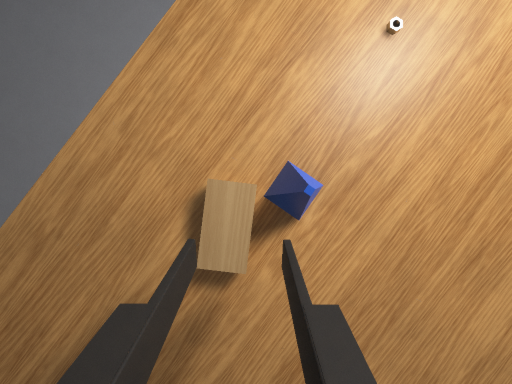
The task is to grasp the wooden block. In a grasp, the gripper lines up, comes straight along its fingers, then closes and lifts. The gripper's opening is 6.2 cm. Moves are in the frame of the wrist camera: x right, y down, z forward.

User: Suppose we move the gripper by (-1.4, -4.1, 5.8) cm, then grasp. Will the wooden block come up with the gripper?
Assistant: Yes

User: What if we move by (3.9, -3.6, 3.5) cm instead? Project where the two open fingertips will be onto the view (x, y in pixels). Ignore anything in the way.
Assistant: (251, 200) and (321, 201)

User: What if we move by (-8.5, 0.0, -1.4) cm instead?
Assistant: (62, 258) and (156, 259)

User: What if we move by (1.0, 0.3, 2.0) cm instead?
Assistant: (215, 249) and (291, 250)
